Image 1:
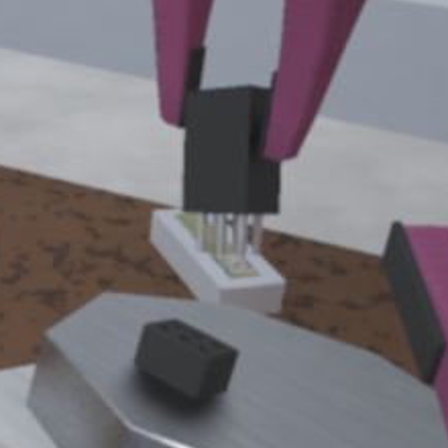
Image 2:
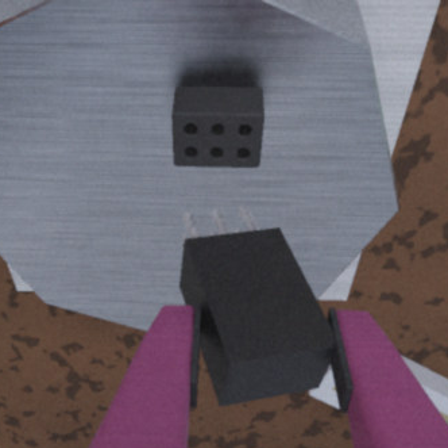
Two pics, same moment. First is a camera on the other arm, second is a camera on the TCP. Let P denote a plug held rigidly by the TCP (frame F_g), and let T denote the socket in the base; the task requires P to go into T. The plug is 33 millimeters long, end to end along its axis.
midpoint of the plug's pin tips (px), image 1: [228, 253]
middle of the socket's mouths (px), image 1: [191, 336]
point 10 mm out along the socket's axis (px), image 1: [205, 291]
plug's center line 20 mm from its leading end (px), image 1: [232, 155]
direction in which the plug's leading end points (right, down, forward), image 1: [-0.02, 1.00, 0.05]
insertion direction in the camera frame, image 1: [-0.24, 0.94, 0.25]
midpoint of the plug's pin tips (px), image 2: [214, 224]
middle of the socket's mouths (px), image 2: [217, 142]
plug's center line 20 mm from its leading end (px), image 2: [249, 309]
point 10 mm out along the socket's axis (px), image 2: [216, 175]
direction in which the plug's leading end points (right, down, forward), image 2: [-0.25, -0.77, 0.59]
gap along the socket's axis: 18.1 mm
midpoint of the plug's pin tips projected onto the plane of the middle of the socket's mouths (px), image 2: [216, 161]
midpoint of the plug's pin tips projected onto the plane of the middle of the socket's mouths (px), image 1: [203, 334]
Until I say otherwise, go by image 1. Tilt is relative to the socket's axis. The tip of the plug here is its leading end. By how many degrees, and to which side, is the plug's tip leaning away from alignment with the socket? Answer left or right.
15 degrees, right
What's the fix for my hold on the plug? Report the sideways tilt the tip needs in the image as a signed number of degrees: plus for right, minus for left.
-15°
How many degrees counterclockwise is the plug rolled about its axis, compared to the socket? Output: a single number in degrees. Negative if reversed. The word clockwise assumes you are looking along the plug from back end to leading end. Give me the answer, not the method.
-6
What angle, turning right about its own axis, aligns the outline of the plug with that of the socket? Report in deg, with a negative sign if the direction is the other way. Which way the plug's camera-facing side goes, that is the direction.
6
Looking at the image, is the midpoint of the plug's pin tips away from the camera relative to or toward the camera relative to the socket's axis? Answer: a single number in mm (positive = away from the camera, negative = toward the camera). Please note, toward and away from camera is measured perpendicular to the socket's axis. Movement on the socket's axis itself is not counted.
3.7
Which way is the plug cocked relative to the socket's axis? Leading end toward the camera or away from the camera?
toward
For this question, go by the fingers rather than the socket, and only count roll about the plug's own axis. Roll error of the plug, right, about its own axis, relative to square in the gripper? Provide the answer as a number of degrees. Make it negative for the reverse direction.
-6
